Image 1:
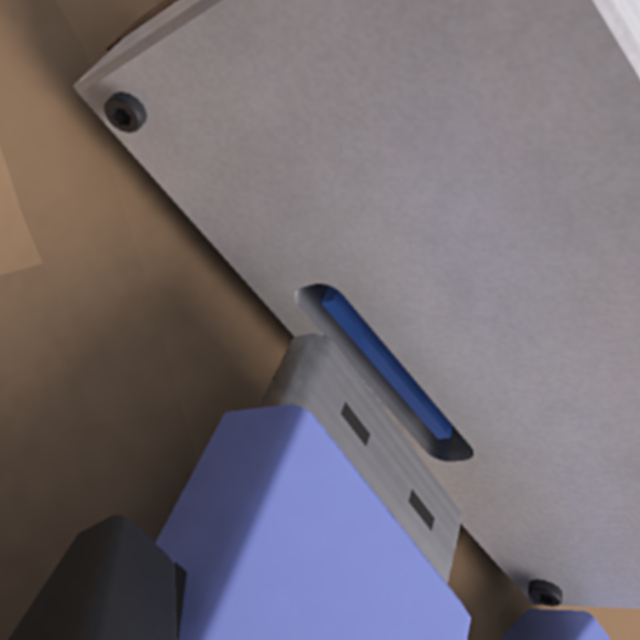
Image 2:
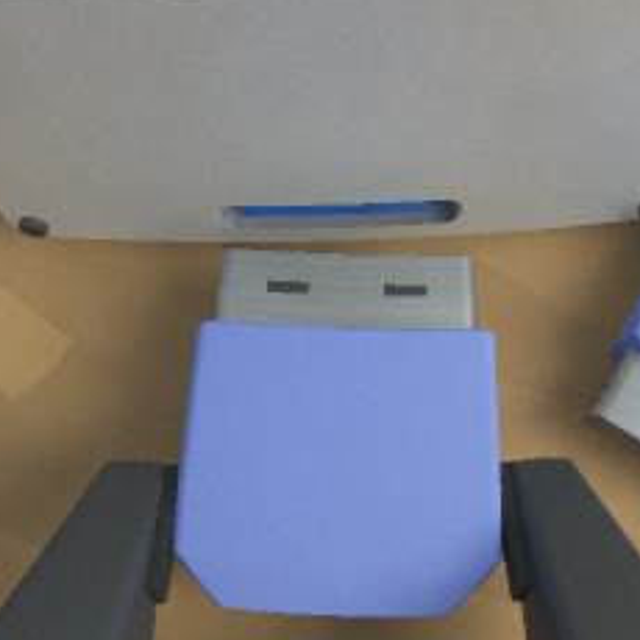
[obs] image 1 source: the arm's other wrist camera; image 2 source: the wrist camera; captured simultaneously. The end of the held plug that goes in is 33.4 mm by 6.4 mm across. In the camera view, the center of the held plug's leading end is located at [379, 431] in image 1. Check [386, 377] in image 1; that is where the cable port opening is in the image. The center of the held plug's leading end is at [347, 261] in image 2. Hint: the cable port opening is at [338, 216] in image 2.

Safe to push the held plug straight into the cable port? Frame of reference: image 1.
Not yet. Roll the held plug 3 degrees counterclockwise, as seen from its tail end. Shift the held plug 1 mm left and 1 mm toward the camera. Then guide it straight in.
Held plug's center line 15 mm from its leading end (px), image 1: [339, 550]
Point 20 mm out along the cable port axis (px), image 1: [340, 528]
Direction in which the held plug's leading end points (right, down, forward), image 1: [0.38, -0.53, 0.76]
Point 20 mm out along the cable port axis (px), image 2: [339, 355]
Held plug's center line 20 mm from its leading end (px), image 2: [342, 408]
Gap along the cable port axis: 7 mm
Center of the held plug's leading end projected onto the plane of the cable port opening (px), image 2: [347, 215]
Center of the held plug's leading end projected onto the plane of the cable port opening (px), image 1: [393, 384]
